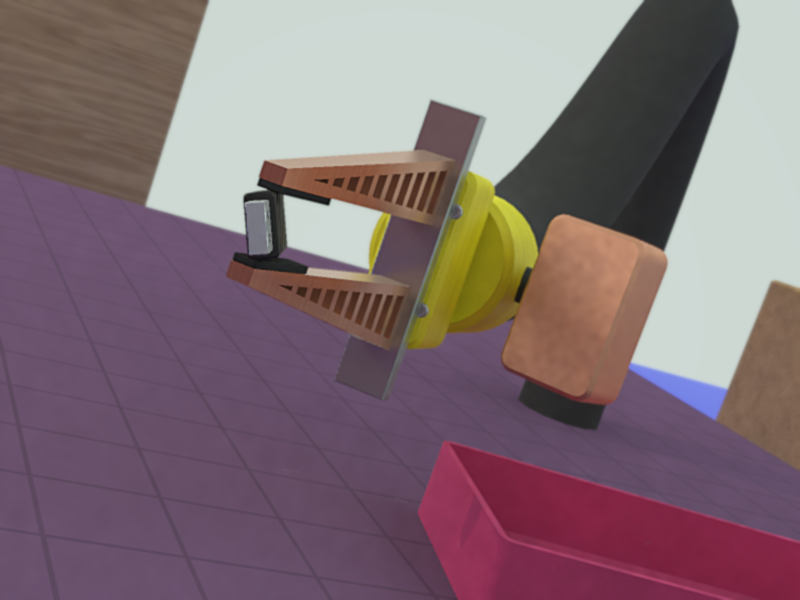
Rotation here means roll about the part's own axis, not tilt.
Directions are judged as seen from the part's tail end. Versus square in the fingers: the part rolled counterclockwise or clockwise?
Clockwise
